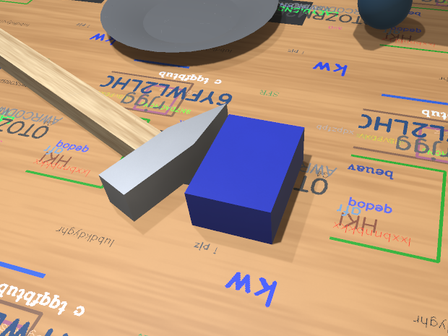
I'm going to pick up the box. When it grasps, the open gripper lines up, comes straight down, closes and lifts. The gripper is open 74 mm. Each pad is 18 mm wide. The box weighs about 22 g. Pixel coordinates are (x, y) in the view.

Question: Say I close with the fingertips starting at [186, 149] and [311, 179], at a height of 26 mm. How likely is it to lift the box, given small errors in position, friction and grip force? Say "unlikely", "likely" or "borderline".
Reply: borderline
